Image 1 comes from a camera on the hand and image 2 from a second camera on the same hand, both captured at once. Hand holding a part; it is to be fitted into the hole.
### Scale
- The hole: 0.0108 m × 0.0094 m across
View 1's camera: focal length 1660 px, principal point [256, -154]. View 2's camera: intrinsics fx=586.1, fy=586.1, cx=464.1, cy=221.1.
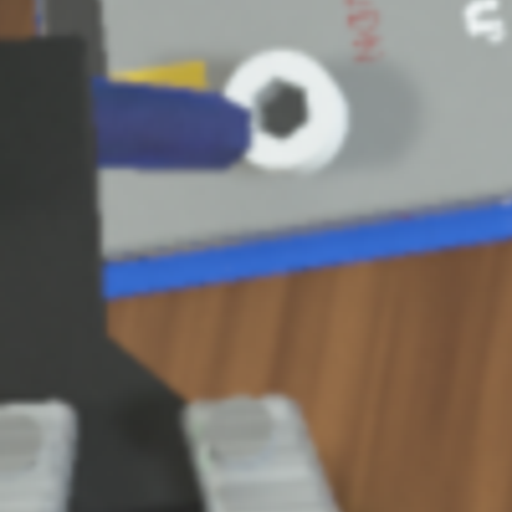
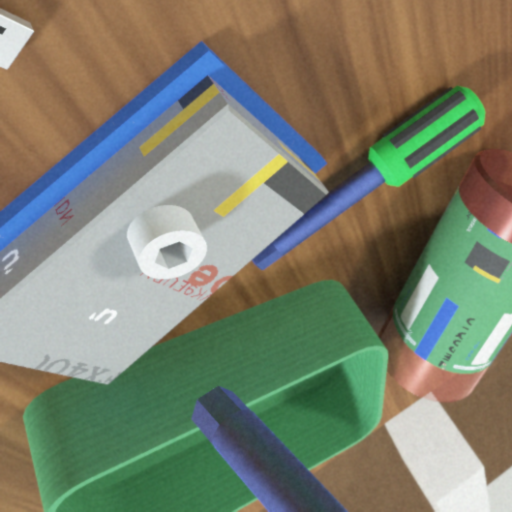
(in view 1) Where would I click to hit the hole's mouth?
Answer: [279, 108]

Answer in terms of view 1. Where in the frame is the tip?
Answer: [223, 132]

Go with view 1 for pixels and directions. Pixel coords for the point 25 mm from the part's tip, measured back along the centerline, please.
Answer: [123, 124]

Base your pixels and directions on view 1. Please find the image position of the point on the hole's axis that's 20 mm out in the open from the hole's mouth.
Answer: [257, 87]

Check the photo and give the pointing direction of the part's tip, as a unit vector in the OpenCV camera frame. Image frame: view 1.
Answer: [0.43, 0.19, 0.88]

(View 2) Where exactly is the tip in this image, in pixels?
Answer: [211, 403]

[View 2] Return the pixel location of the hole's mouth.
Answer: [173, 255]

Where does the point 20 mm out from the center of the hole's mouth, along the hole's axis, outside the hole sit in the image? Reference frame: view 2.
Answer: [197, 303]

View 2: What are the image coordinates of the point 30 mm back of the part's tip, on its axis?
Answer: [289, 490]

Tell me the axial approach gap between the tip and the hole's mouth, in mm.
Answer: 56.2 mm

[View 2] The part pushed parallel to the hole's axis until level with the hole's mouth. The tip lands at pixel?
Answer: [139, 241]

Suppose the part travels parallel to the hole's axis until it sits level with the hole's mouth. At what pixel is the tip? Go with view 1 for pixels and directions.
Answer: [293, 182]

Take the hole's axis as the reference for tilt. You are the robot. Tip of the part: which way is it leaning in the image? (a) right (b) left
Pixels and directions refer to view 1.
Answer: a

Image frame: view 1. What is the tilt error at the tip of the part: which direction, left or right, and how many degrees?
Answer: Right, 15.4°

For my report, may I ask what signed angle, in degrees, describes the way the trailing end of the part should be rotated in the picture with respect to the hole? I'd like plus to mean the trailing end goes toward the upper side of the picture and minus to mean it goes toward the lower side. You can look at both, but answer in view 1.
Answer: +5.3°

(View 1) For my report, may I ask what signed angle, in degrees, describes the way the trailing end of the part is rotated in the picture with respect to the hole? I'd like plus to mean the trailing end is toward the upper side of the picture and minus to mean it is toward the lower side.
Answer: -5.3°

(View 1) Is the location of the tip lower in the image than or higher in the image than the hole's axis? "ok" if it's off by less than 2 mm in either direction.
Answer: lower

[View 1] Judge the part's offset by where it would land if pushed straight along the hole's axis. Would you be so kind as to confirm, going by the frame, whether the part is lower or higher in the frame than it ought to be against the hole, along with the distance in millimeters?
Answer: Lower, 11.7 mm

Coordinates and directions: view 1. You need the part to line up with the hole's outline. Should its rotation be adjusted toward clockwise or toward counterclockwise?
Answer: It should be adjusted toward counterclockwise.

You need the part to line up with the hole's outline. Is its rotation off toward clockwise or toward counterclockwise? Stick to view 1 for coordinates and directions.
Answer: It's off toward clockwise.

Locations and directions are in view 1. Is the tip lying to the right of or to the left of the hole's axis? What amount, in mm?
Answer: right, 2.2 mm

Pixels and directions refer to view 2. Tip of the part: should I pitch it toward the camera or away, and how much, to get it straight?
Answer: Toward, 10.8°

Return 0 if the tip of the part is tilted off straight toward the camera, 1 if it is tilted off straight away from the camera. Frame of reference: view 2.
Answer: 1

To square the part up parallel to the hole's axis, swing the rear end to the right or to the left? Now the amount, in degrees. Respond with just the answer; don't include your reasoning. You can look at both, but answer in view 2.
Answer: left, 12.3 degrees
